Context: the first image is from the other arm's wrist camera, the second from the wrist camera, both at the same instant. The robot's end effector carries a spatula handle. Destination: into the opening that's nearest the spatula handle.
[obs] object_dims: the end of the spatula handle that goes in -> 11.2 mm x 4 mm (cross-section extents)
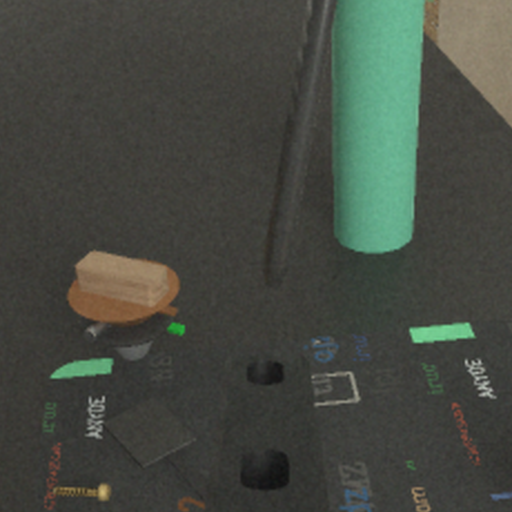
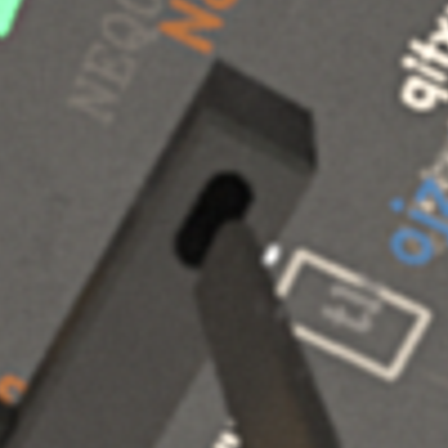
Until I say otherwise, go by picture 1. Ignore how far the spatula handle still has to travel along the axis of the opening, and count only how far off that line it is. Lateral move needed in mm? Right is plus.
-1 mm

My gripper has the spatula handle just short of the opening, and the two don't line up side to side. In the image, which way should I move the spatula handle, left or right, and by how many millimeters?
Left, 1 mm

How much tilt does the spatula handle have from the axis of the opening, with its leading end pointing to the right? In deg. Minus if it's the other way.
-10

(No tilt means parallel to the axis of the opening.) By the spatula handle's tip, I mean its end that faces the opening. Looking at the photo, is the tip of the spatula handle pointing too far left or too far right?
It's pointing too far left.

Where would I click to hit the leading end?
[271, 282]

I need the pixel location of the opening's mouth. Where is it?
[265, 372]

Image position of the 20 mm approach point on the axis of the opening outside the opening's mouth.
[265, 263]

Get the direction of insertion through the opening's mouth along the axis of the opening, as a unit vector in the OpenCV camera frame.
[0.00, 0.97, 0.25]

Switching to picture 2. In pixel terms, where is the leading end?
[220, 253]

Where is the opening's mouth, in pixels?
[213, 220]

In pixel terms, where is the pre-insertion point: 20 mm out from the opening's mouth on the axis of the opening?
[207, 262]

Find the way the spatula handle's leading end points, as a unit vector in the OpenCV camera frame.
[-0.23, -0.26, 0.94]

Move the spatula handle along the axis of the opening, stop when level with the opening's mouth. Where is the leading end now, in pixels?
[224, 219]

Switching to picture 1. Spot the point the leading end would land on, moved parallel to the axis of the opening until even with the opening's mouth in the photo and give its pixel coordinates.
[271, 371]

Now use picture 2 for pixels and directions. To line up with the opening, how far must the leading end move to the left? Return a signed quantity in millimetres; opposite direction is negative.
1
